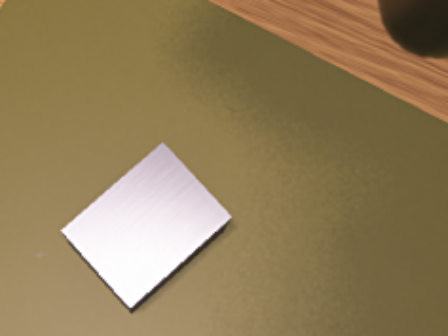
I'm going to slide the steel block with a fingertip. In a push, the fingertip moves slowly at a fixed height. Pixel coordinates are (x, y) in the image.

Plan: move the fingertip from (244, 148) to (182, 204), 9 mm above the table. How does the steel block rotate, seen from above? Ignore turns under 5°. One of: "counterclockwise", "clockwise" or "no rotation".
no rotation
